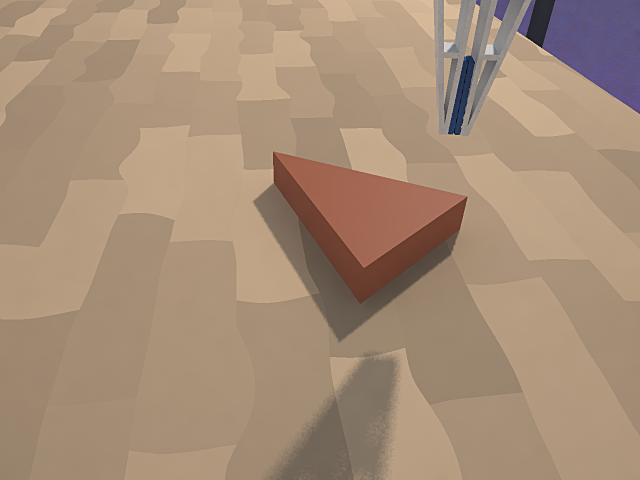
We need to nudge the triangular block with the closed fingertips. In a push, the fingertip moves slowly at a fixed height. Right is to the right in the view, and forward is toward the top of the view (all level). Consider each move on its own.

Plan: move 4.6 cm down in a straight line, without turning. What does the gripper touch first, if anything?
The triangular block

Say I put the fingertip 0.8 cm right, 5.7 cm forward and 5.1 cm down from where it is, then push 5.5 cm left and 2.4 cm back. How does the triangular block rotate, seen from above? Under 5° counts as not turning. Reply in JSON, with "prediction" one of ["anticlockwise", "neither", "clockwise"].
{"prediction": "anticlockwise"}

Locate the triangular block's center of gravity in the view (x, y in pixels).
[362, 216]
